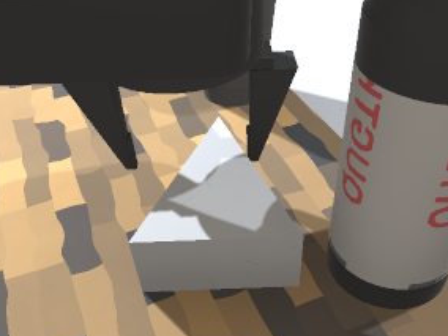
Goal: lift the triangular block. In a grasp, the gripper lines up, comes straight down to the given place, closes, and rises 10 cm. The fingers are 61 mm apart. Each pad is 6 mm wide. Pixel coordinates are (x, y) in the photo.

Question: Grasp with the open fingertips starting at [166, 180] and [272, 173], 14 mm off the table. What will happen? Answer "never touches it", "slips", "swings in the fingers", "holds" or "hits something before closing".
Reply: holds
